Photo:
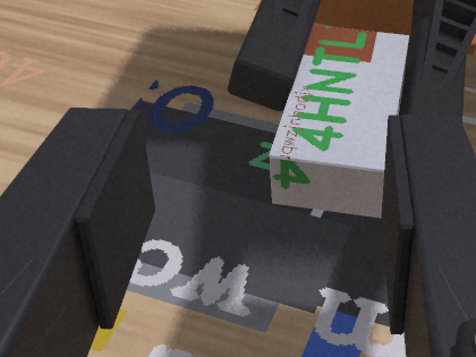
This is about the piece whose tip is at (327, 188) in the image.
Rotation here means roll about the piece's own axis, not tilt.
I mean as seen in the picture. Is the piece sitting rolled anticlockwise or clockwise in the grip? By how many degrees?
Anticlockwise, 17°
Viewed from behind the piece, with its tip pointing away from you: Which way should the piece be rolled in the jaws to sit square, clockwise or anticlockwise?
Anticlockwise
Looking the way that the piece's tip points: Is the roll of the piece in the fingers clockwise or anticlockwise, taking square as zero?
Clockwise
